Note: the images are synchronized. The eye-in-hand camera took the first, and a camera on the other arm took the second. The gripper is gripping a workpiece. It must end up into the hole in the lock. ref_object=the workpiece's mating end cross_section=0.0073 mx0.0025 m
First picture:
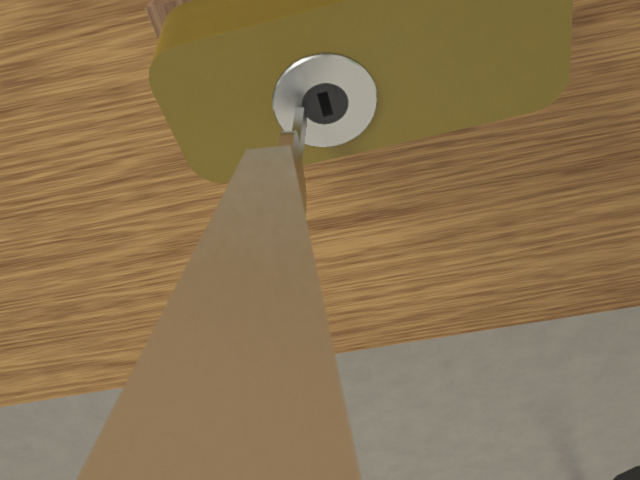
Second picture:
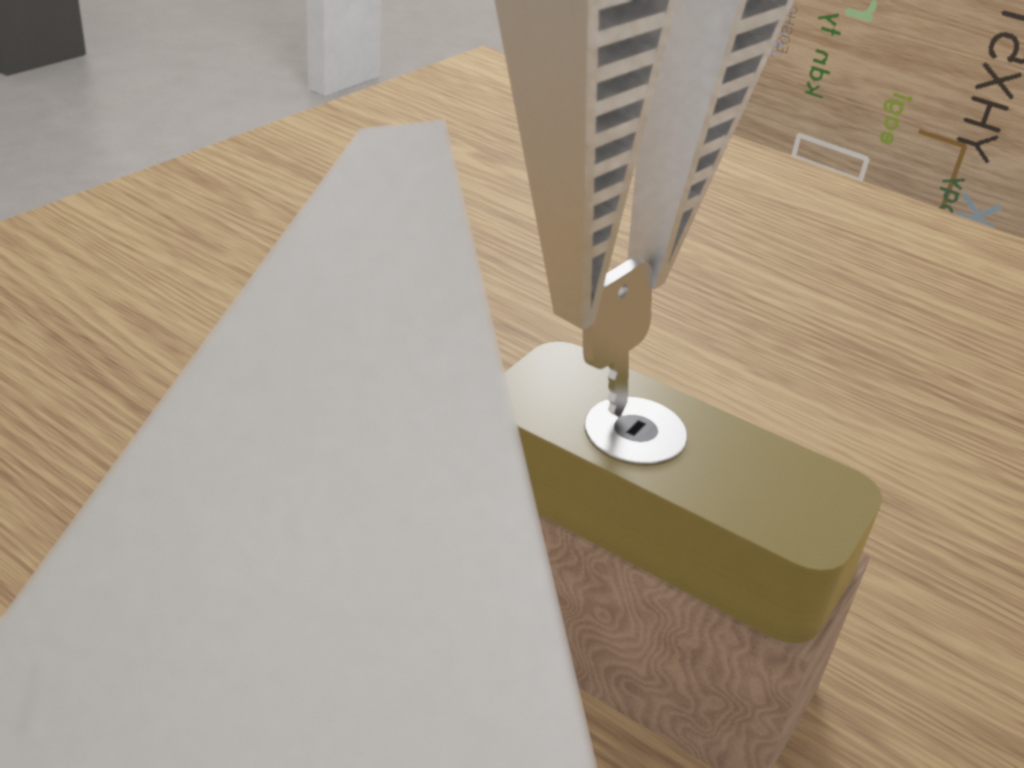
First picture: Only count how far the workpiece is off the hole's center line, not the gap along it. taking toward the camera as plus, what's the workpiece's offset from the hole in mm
-1.0 mm
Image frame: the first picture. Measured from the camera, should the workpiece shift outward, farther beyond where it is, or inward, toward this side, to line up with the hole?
Inward
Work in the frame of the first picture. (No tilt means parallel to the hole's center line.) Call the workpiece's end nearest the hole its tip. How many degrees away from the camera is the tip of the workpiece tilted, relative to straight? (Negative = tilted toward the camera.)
-5°
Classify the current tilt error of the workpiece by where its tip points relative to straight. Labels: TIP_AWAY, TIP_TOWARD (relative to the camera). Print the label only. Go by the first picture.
TIP_TOWARD
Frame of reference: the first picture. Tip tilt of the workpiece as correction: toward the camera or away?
As correction, the tip should be tilted 5° away from the camera.
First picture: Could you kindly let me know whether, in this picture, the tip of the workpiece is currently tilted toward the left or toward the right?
The tip is tilted toward the right.
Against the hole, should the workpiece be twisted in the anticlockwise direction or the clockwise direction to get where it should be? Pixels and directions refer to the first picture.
anticlockwise
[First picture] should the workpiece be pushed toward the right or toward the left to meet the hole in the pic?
toward the right
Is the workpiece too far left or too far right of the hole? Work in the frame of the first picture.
left
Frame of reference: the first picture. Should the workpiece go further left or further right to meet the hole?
right
